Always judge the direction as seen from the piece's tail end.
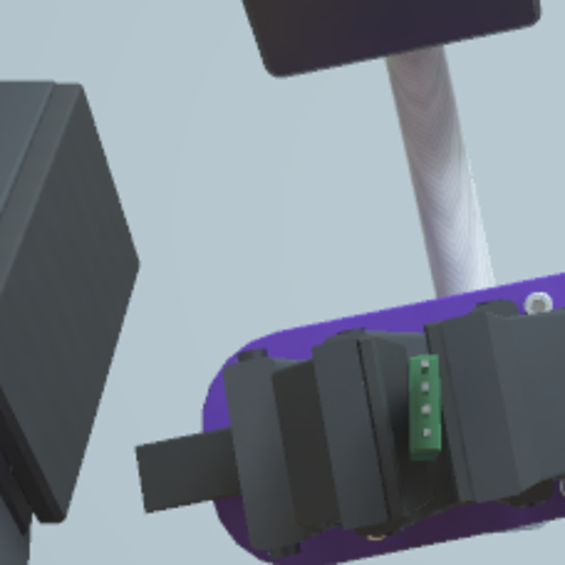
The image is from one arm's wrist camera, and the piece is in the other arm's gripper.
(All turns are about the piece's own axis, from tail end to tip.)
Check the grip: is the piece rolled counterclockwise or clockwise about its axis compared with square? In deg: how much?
counterclockwise, 8.9 deg
